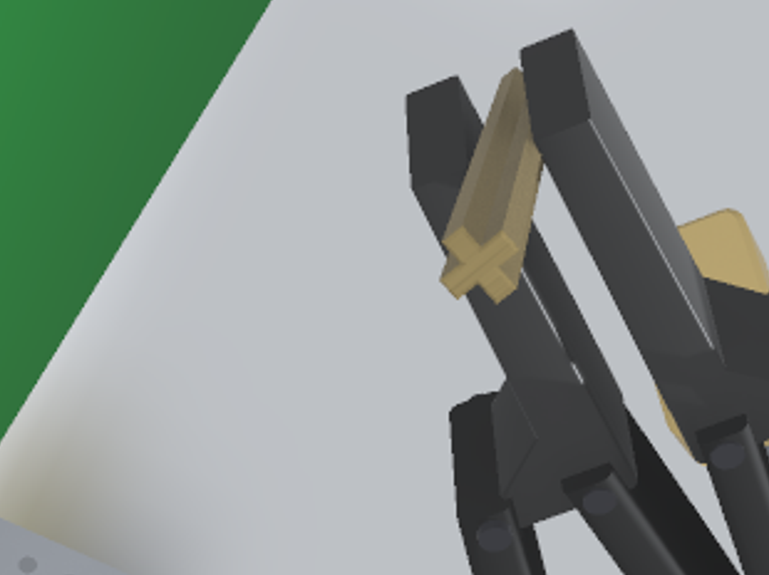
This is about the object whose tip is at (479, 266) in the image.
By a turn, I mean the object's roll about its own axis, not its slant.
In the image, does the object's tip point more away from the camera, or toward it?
Toward
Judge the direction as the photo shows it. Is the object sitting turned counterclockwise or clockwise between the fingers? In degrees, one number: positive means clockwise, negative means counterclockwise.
-18
